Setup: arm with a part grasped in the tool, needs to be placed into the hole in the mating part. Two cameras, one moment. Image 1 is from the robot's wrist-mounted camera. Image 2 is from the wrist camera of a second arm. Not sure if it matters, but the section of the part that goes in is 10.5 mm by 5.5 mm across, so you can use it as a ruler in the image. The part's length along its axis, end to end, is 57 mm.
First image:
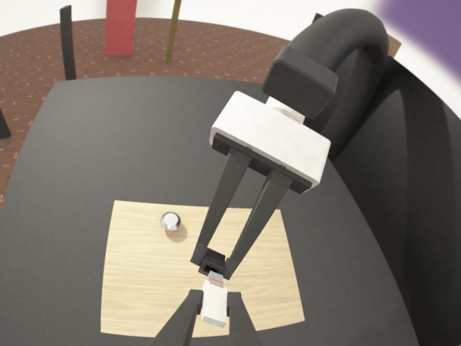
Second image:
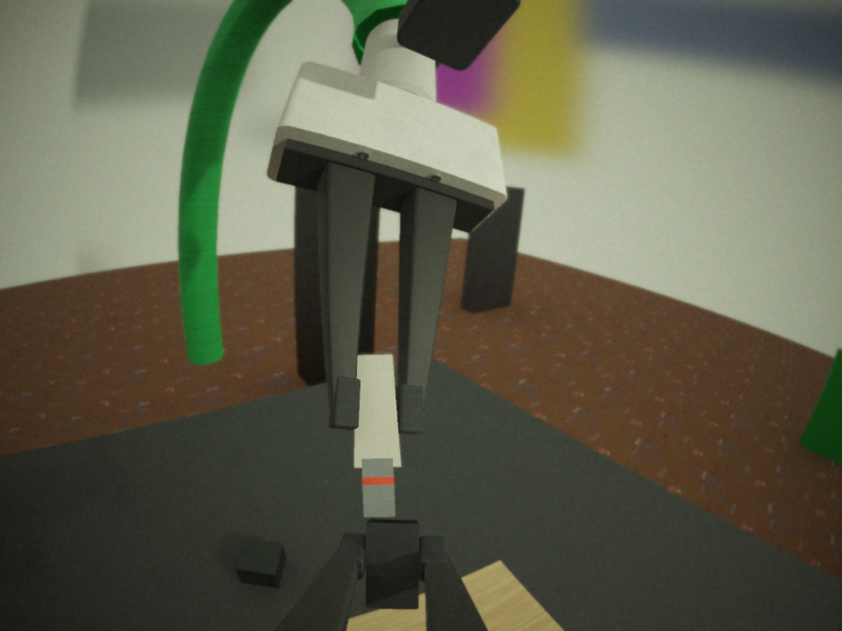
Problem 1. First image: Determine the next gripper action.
Tilt the part's back end 3 deg left, pivoting on its tip. Shift the part 4 mm left and 3 mm closer to the camera. Then guide it straight in.
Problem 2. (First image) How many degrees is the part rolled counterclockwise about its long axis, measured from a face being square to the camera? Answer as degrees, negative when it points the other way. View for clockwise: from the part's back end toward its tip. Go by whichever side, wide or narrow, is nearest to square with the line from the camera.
-22
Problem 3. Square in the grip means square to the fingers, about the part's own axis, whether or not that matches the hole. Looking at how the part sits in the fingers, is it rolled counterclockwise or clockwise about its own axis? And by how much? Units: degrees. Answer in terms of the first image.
Clockwise, 22 deg
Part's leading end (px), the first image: (215, 275)
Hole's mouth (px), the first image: (211, 270)
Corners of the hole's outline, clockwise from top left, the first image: (206, 264), (219, 270), (215, 276), (203, 270)
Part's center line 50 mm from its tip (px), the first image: (214, 314)
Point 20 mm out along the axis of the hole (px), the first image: (208, 282)
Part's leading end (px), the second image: (379, 516)
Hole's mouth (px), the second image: (393, 521)
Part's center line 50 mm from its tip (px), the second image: (375, 375)
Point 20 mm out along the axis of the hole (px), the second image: (394, 463)
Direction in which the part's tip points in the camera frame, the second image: [0.05, 0.93, -0.37]
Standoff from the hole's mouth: 1 mm
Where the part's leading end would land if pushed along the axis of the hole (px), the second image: (379, 520)
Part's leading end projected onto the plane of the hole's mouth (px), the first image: (215, 275)
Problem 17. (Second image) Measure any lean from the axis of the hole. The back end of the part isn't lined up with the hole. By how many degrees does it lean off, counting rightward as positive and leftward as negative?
-3°
